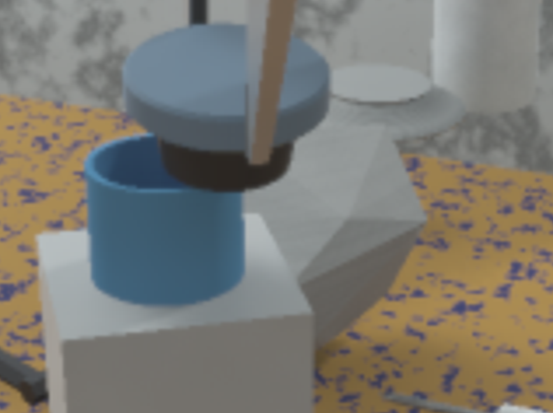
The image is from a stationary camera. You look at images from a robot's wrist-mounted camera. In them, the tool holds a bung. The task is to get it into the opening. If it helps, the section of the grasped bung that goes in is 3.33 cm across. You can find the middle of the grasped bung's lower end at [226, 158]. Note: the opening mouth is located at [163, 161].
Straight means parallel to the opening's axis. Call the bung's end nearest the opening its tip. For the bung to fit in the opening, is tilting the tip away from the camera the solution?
No
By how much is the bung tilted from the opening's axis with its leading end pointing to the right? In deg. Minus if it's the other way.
-1
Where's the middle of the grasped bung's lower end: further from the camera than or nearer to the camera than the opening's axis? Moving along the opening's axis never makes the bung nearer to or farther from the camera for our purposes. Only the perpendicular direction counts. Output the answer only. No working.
Nearer
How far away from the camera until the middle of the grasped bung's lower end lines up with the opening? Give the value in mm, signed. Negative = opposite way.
13
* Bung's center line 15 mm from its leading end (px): [227, 101]
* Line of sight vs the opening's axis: 68 deg
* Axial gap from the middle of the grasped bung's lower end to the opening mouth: 5 mm
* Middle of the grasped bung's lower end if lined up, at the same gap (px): [163, 139]
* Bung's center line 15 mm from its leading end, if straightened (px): [225, 97]
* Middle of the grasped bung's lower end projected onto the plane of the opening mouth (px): [226, 180]
